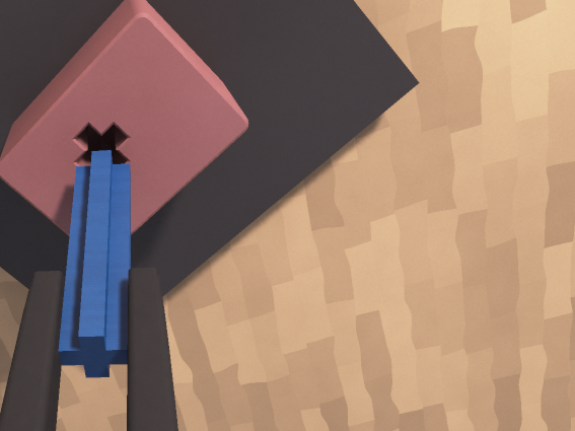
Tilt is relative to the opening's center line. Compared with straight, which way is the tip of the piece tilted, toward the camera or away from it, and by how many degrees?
Toward the camera, 17°
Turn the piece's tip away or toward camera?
away
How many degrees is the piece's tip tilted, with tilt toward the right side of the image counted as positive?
3°
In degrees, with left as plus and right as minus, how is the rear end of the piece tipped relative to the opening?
+3°
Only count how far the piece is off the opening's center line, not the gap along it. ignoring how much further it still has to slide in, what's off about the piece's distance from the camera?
it's too far
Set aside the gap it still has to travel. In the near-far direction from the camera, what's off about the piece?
It's too far from the camera.
